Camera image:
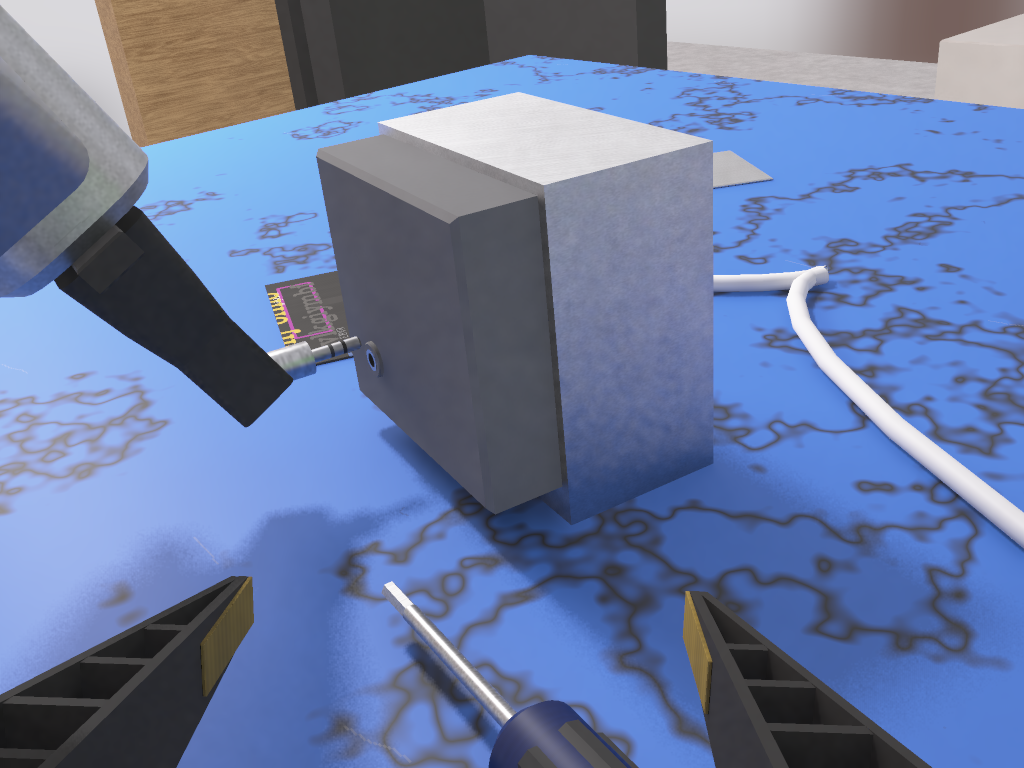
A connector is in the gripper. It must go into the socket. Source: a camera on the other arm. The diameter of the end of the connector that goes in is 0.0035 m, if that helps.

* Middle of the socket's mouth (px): (371, 360)
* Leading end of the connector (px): (359, 342)
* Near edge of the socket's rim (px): (373, 359)
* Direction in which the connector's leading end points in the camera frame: [0.86, -0.31, 0.42]
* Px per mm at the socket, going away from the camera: 1.1
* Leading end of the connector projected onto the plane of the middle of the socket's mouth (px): (367, 339)
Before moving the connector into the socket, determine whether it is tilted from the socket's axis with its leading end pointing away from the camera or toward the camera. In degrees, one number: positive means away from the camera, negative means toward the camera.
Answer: -0.2
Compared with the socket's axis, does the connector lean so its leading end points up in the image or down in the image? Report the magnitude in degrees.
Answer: 0.1 deg down
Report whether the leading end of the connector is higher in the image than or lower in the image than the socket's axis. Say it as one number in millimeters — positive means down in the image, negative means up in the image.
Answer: -6
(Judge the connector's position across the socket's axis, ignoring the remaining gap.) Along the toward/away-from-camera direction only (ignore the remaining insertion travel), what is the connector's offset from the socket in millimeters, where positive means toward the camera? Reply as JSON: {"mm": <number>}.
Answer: {"mm": 3}
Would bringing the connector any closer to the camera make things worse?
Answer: Yes
